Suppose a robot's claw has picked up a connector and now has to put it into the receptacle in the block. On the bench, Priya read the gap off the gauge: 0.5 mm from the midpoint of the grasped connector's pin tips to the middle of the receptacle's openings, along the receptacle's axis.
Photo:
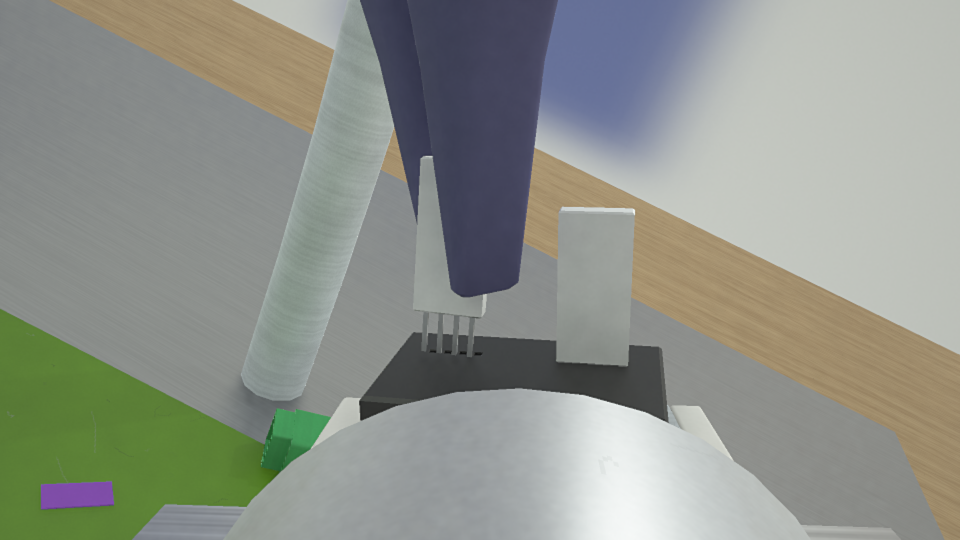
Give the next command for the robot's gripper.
Tilt the connector's rear end 5° to the left and 3° toward the viewer, pivoting on its tip. Shift the connector 1.4 mm to the right and 1.5 mm away from the viewer. Then guide it straight in.
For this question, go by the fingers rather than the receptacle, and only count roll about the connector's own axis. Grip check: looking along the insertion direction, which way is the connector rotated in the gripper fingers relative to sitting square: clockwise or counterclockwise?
Clockwise
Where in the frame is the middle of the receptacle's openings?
(455, 352)
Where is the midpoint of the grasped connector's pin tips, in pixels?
(446, 353)
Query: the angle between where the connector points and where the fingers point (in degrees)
10
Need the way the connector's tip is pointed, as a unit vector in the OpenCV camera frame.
[-0.07, 0.97, 0.22]
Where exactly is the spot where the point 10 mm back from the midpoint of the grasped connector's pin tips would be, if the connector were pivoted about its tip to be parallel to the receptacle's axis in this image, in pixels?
(445, 295)
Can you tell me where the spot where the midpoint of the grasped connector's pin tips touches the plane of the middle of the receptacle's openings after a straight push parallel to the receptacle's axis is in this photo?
(446, 356)
